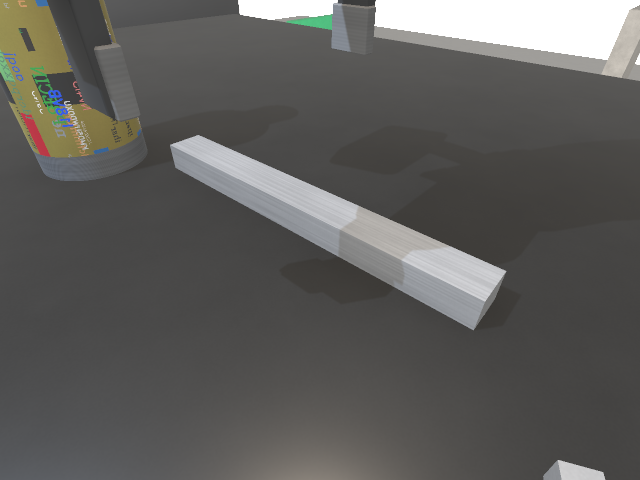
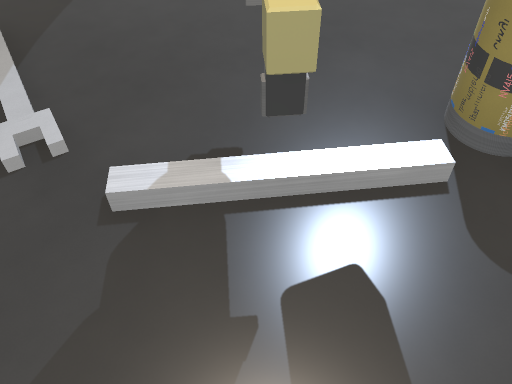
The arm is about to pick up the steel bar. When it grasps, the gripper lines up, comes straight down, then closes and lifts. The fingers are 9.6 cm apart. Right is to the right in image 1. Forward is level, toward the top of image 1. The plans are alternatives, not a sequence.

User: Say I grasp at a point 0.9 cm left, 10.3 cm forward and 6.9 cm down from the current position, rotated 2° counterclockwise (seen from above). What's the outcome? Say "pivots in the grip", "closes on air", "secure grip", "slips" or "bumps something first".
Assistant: bumps something first

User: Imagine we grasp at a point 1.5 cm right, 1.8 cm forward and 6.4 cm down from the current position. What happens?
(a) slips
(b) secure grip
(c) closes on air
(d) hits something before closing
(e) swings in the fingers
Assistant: b

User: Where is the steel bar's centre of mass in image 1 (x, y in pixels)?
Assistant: (298, 206)

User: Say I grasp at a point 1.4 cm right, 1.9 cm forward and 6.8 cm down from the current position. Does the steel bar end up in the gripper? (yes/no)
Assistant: yes

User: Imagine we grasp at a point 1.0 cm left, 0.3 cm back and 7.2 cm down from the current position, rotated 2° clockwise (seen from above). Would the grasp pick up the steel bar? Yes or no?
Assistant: Yes

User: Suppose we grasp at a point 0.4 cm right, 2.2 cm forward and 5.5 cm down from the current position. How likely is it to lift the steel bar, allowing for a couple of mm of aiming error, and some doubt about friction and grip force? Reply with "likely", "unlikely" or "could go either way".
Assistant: unlikely

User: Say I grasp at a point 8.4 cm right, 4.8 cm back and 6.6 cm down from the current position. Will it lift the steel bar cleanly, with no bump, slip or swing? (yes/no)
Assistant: no
